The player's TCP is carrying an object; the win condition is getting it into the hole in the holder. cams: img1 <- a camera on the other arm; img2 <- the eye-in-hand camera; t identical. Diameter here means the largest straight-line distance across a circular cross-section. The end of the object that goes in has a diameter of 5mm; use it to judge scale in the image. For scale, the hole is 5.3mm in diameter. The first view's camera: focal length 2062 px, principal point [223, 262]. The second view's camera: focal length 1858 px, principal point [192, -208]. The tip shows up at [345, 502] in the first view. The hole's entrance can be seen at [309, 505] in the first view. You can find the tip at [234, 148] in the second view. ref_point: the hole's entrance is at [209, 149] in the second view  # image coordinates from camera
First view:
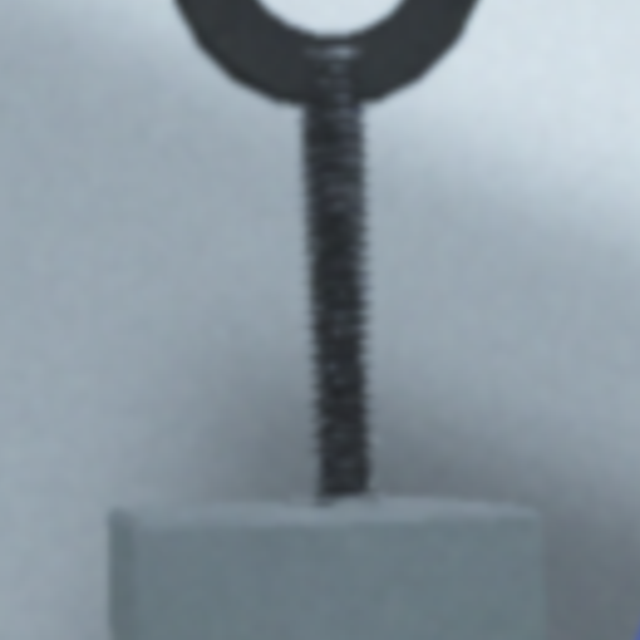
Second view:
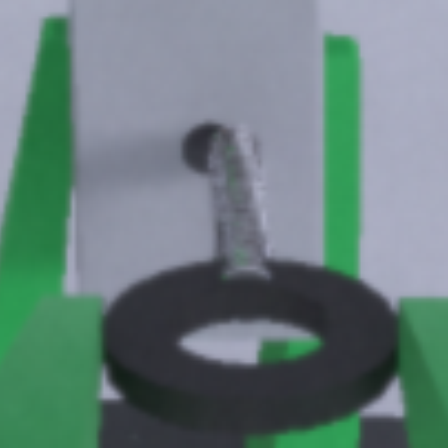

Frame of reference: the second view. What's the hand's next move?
Shift the object 2 mm to the left. Then guide it straight in.

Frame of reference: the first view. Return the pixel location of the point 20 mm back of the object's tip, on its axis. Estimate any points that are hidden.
[335, 207]

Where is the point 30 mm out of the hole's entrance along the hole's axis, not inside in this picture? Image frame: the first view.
[294, 64]

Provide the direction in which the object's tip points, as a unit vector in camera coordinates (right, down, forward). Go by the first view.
[0.03, 1.00, -0.09]

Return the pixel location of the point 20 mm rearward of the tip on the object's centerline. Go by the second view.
[242, 238]

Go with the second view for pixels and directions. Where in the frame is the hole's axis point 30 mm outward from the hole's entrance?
[214, 293]

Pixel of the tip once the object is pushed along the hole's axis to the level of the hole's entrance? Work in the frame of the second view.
[234, 147]

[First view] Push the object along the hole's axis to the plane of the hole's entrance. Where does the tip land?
[345, 504]
